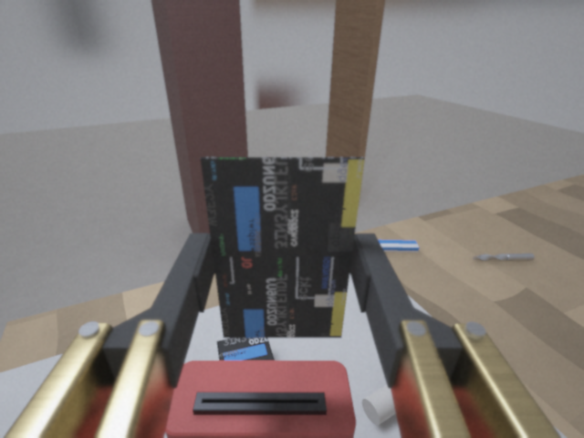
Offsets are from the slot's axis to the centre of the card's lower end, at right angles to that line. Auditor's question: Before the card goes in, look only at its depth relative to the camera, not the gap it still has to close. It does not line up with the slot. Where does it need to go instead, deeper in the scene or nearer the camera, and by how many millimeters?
Nearer the camera, 10.9 mm
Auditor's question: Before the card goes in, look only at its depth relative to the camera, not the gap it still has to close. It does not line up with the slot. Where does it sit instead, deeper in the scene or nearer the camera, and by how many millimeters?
Deeper in the scene, 10.9 mm
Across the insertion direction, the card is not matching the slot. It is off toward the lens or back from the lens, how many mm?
Back from the lens, 10.9 mm.
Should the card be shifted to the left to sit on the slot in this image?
Yes
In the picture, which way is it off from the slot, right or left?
right
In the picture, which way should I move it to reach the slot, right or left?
left
